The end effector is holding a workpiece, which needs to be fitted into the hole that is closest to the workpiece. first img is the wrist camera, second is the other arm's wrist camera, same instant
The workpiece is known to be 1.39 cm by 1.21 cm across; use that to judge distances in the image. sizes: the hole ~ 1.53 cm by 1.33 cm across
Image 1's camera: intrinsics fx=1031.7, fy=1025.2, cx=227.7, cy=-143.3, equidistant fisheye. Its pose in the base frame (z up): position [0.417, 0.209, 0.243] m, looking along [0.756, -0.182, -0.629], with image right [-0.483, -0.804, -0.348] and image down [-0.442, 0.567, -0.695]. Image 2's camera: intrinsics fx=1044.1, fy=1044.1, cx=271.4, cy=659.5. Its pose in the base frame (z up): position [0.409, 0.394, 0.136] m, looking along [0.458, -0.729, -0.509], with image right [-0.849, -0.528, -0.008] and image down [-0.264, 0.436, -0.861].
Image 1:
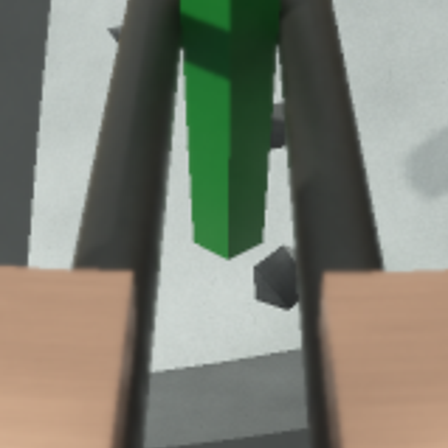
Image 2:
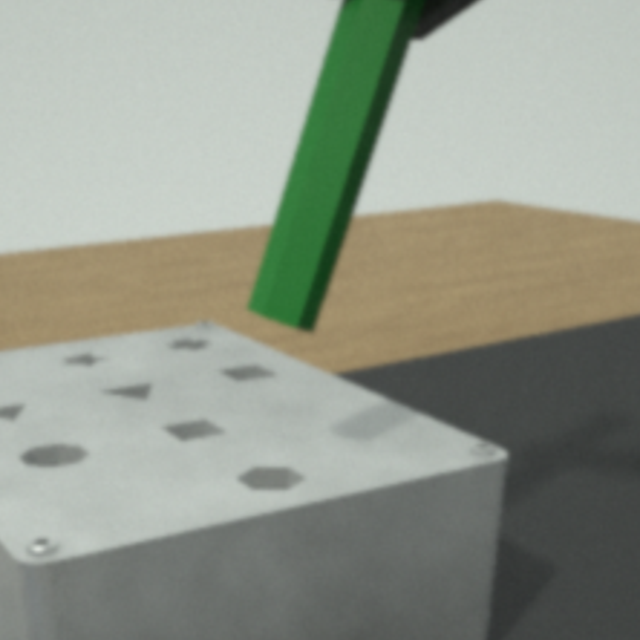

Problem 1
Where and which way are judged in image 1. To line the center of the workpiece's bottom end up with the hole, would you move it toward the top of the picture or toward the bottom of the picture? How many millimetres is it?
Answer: 4.1 mm up
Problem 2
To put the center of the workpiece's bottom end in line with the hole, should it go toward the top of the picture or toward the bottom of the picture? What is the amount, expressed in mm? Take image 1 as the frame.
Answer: 4.1 mm up
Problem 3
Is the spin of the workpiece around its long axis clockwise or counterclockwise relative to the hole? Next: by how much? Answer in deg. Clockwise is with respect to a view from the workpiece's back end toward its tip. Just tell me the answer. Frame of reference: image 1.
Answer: 3° clockwise
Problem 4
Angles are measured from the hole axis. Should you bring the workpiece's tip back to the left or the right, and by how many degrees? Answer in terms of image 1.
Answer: The right, 21°
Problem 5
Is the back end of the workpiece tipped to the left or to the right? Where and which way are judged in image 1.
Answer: right
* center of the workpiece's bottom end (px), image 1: [228, 225]
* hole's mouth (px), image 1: [285, 277]
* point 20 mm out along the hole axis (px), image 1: [252, 237]
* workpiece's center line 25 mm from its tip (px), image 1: [228, 156]
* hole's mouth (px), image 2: [270, 478]
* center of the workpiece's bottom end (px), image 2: [280, 321]
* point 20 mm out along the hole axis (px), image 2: [270, 386]
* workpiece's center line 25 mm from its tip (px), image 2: [322, 188]
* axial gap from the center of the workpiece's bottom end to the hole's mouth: 33.8 mm
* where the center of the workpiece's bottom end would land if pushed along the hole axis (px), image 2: [280, 483]
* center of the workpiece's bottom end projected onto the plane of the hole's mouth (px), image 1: [287, 294]
